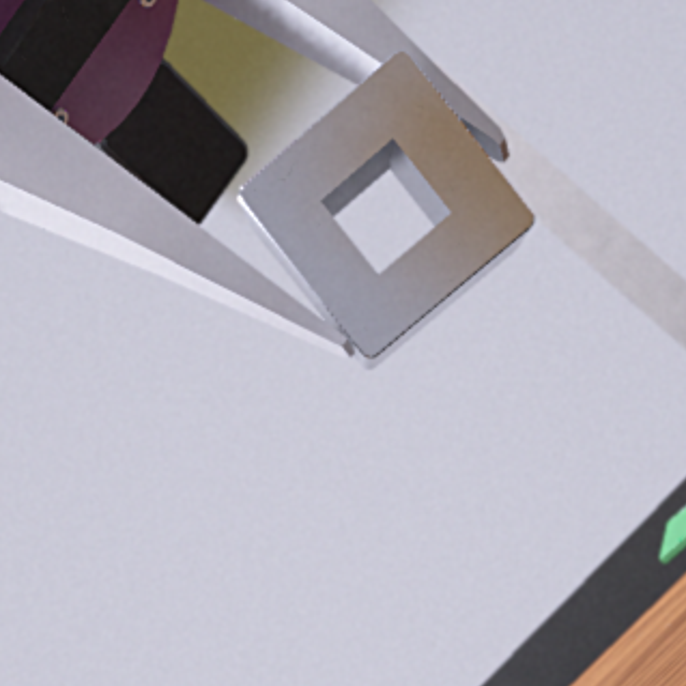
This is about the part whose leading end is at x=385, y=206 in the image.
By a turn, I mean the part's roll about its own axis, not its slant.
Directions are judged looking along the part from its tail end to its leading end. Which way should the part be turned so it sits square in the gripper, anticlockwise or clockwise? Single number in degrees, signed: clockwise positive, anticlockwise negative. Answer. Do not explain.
12

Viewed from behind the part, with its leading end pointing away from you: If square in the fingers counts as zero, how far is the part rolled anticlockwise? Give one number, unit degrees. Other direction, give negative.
12

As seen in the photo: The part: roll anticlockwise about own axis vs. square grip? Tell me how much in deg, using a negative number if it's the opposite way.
-12

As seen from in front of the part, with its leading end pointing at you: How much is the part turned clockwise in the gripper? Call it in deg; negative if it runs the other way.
12
